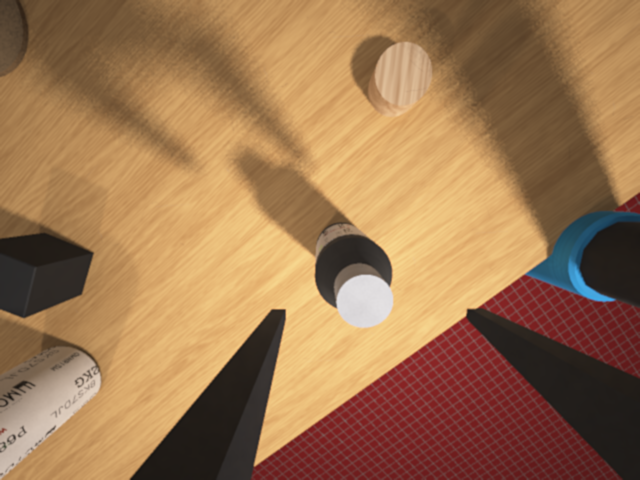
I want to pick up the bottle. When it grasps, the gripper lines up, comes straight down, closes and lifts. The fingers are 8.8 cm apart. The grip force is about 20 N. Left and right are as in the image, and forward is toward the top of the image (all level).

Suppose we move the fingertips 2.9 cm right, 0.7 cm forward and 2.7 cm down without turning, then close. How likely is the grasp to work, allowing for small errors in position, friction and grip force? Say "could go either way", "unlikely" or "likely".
unlikely

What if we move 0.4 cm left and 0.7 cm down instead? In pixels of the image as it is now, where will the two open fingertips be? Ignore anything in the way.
(279, 306) and (449, 306)
